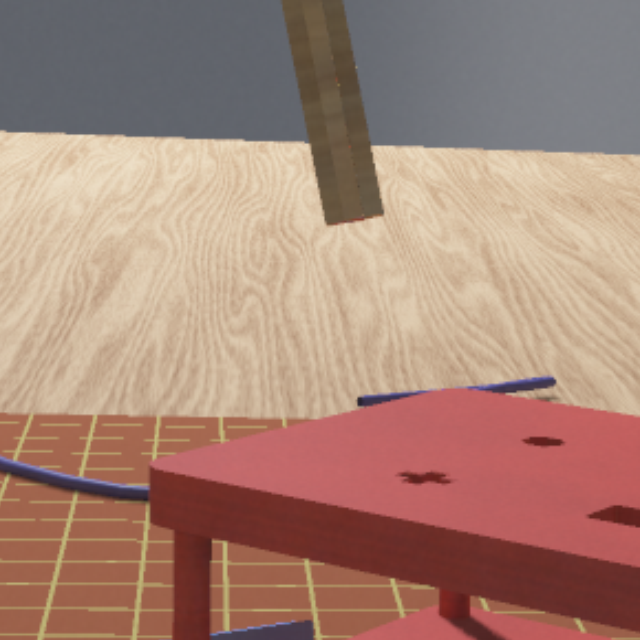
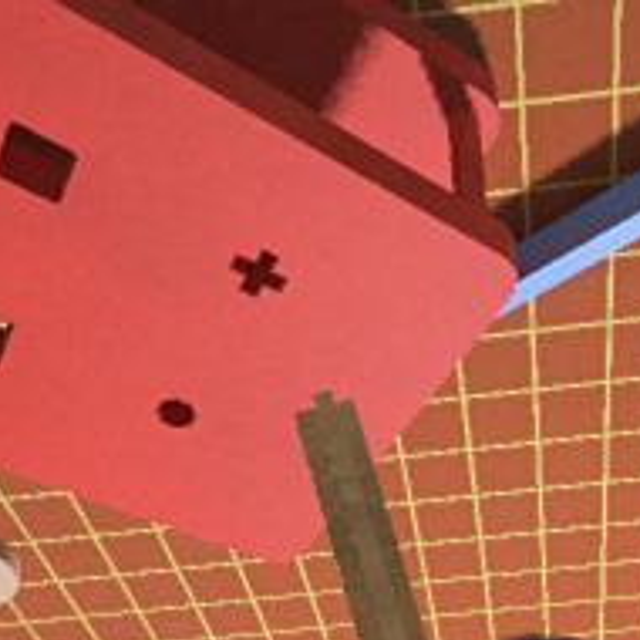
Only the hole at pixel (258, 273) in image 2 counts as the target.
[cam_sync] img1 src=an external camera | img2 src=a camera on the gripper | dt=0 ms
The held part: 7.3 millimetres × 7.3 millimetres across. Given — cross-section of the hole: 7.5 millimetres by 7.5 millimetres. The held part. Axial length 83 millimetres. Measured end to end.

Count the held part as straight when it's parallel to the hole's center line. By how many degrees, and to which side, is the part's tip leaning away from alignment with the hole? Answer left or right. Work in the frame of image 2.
14 degrees, left

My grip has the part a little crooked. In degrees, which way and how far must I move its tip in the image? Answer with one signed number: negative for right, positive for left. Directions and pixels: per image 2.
-14°

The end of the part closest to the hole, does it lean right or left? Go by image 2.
It leans left.

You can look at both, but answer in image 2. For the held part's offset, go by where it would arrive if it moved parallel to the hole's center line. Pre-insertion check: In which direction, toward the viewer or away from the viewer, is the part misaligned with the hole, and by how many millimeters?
Toward the viewer, 9 mm

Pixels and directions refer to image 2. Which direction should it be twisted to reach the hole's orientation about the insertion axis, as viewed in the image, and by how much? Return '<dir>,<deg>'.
clockwise,35

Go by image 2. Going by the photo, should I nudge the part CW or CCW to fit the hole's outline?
Nudge it 35° CW.

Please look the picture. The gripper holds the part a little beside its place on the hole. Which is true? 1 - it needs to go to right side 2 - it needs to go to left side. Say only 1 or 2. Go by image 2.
2

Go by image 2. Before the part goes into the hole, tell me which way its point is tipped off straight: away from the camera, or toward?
Toward

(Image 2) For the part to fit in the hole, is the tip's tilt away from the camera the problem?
No

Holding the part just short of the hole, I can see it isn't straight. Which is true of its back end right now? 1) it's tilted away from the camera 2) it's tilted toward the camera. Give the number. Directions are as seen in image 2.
1
